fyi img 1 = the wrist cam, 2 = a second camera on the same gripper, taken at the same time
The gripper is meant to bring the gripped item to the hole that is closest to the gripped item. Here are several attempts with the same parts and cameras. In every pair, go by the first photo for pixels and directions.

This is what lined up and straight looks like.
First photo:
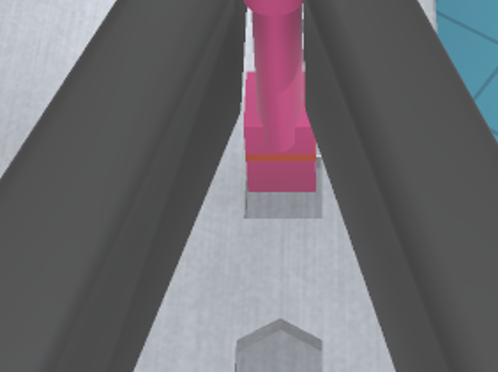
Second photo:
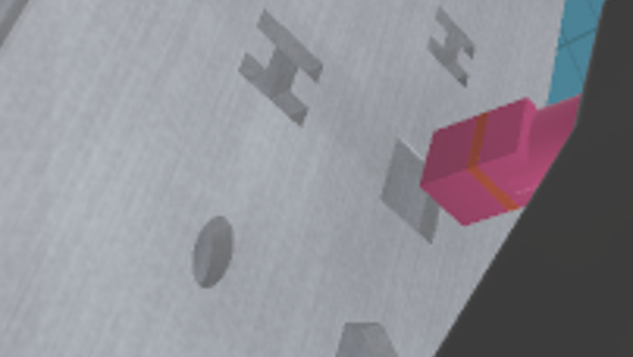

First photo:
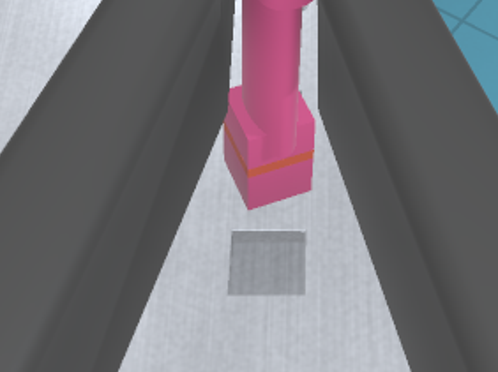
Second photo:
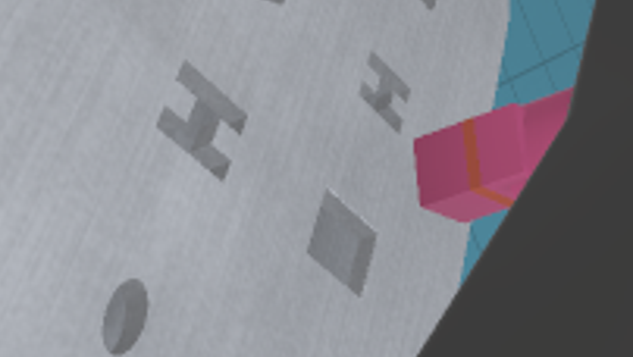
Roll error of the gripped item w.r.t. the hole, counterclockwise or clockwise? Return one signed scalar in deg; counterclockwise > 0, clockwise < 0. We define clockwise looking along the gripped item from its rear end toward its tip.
23.4
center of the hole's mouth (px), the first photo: (267,261)
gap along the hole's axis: 11.2 mm

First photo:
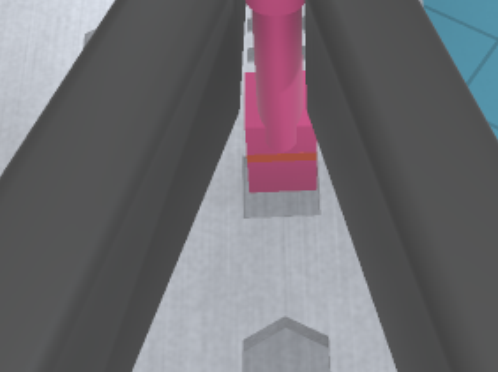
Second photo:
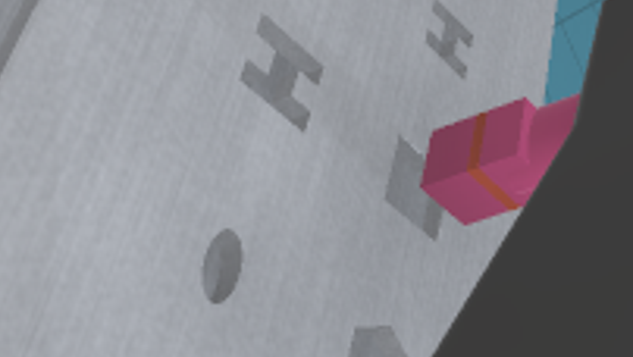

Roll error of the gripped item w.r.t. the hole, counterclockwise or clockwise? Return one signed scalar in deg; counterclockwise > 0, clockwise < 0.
0.0
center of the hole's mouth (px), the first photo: (280,184)
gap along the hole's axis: 3.5 mm

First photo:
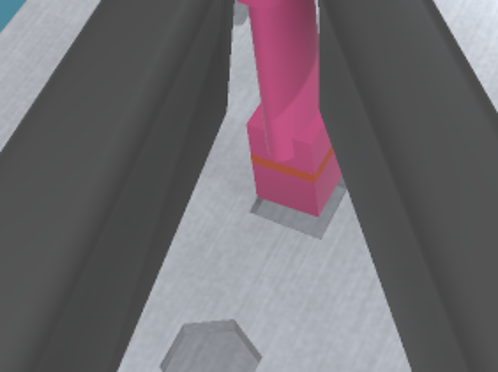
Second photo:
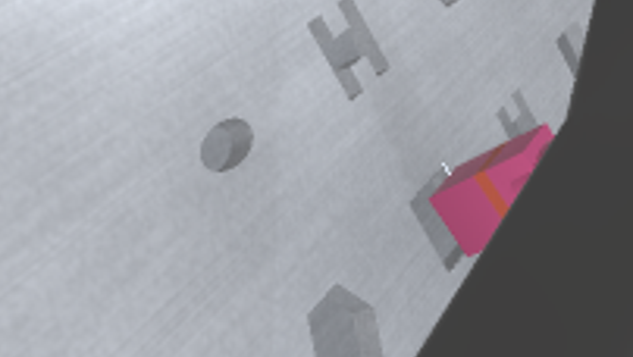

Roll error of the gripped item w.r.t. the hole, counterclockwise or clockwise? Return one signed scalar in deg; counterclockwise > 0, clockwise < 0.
-1.2
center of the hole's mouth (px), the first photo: (300,194)
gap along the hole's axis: 1.5 mm

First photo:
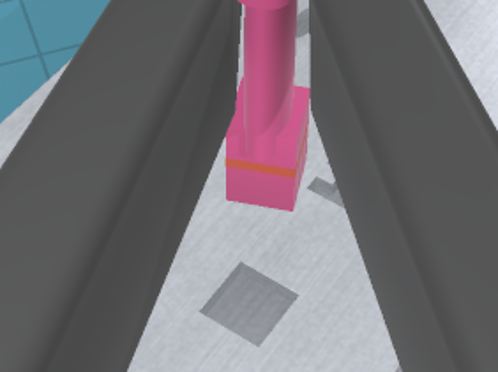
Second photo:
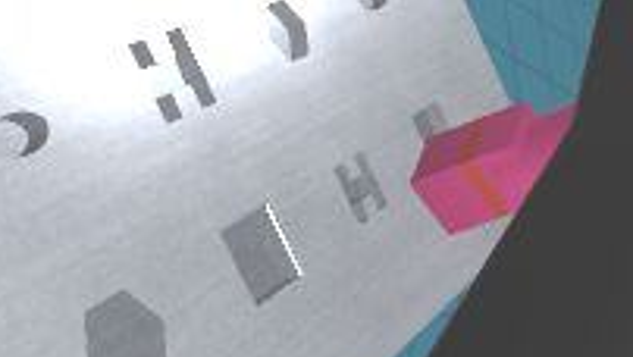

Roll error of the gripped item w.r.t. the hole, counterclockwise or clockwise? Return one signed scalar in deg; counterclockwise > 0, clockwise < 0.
21.9
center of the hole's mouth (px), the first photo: (249,302)
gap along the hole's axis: 20.7 mm

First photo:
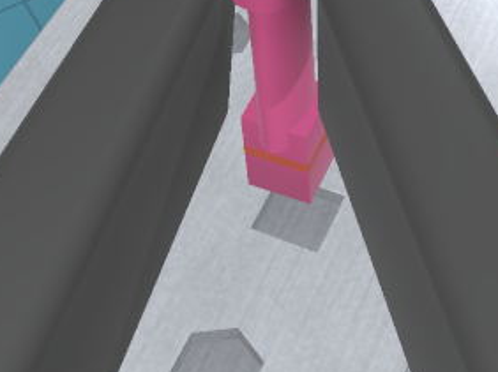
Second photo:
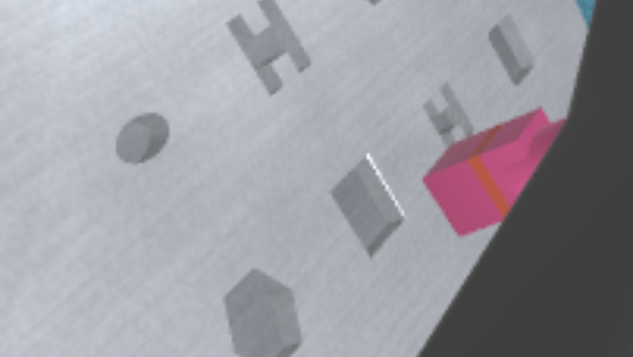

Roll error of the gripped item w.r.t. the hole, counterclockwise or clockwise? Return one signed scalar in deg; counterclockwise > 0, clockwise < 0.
0.7
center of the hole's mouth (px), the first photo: (298,211)
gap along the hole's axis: 12.6 mm
